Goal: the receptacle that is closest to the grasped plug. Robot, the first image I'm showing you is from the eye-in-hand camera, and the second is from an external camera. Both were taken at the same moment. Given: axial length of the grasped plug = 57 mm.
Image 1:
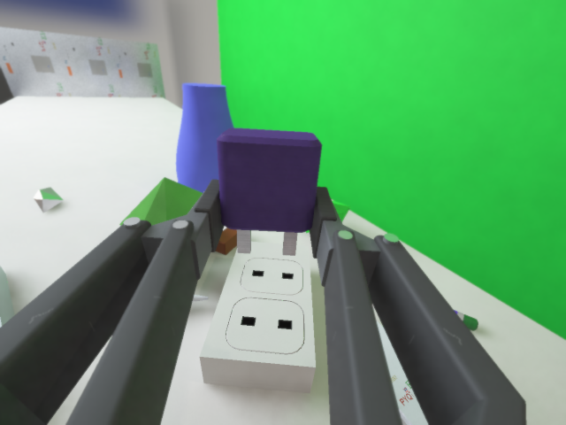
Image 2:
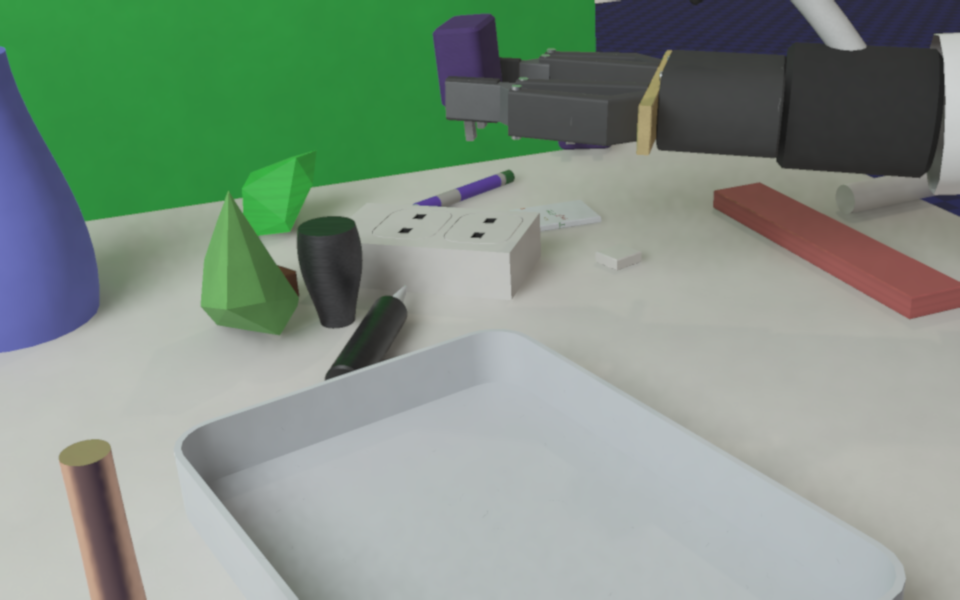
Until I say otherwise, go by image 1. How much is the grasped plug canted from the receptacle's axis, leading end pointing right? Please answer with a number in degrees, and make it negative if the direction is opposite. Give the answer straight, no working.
0

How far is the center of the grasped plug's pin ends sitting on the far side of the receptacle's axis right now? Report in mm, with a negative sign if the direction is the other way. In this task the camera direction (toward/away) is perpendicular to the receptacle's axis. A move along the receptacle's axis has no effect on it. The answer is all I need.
+0.3

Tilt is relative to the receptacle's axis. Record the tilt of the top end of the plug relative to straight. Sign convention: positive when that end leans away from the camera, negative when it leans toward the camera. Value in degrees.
4°

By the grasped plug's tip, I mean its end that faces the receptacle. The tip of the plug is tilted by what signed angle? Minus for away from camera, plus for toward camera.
+4°

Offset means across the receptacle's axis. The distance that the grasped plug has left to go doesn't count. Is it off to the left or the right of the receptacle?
left

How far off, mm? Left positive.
1.8 mm
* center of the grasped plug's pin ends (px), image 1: (266, 252)
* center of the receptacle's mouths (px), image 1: (266, 322)
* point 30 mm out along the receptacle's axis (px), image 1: (268, 286)
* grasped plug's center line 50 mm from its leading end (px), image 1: (270, 151)
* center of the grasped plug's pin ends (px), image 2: (477, 133)
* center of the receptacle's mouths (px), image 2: (483, 227)
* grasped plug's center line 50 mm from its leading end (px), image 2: (465, 35)
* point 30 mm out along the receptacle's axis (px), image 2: (480, 174)
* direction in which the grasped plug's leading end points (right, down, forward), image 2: [0.11, 0.91, 0.40]
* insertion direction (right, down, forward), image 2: [0.05, 0.91, 0.41]
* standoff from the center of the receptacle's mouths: 52.6 mm
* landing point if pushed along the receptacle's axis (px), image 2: (482, 228)
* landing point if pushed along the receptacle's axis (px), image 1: (263, 322)

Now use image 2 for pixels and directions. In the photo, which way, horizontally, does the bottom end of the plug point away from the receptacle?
Right

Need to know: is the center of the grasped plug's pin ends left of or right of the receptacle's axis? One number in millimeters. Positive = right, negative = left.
-0.7
